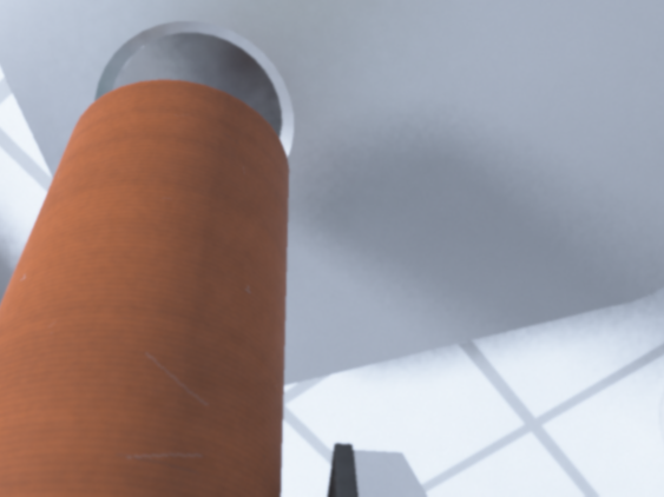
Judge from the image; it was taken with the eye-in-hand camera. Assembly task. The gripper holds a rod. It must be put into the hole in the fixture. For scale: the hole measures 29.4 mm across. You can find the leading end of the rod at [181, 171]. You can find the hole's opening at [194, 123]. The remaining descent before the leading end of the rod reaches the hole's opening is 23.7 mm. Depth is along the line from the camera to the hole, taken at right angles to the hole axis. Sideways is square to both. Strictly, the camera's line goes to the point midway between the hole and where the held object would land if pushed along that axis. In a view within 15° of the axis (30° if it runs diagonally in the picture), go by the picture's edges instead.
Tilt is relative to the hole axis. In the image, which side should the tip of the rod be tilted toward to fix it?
Right

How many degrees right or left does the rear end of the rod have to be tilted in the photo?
10.9° left.

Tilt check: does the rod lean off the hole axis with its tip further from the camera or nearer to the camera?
nearer
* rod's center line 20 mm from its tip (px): [158, 287]
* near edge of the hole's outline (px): [236, 47]
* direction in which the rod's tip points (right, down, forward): [-0.03, -0.70, 0.71]
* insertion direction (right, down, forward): [-0.03, -0.40, 0.92]
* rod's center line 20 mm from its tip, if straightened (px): [148, 234]
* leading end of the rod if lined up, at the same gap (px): [167, 170]
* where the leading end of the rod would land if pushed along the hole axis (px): [206, 124]
